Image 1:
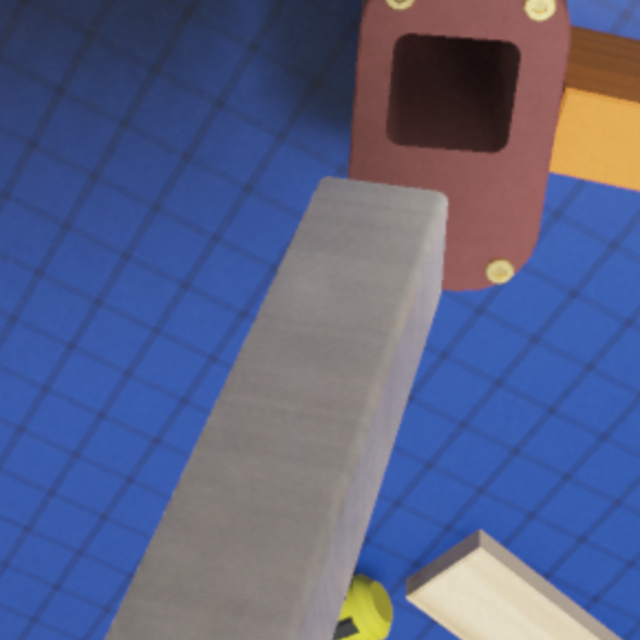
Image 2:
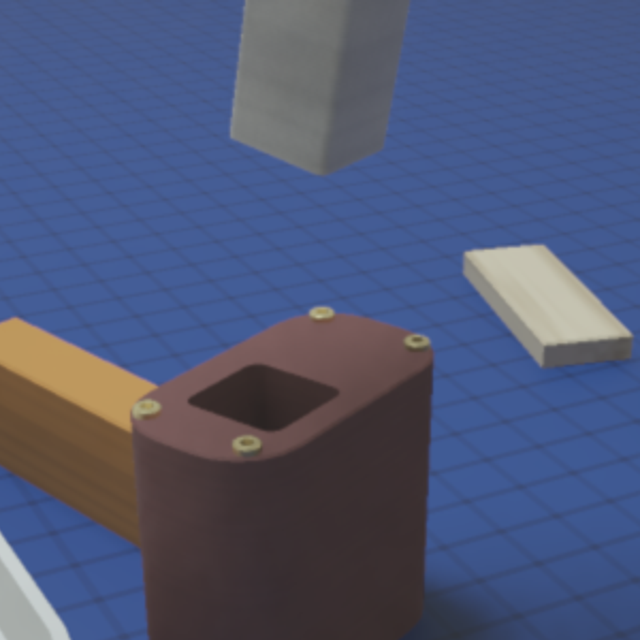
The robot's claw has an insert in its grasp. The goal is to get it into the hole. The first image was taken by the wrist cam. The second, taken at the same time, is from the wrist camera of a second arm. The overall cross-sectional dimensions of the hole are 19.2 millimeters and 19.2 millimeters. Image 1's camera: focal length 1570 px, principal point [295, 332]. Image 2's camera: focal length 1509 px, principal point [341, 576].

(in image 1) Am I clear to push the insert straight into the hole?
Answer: No. Swing the insert's rear end 10.0° to the right, pivoting on its tip. Twist it 2.5° clockwise, as seen from its rear end. Shift the insert 9.6 mm to the right and 1.2 mm away from the viewer. Then push it straight in.
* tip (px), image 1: [380, 239]
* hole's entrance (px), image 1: [452, 94]
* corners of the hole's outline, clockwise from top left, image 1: [394, 31], [523, 41], [506, 154], [384, 144]
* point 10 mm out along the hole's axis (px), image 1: [452, 125]
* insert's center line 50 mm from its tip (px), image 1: [283, 490]
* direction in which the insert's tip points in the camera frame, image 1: [0.25, -0.57, 0.78]
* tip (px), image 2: [307, 141]
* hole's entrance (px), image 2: [264, 396]
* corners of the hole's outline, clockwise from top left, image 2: [180, 401], [255, 361], [346, 390], [274, 434]
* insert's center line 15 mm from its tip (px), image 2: [323, 37]
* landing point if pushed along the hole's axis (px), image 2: [309, 413]
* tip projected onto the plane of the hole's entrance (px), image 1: [389, 86]
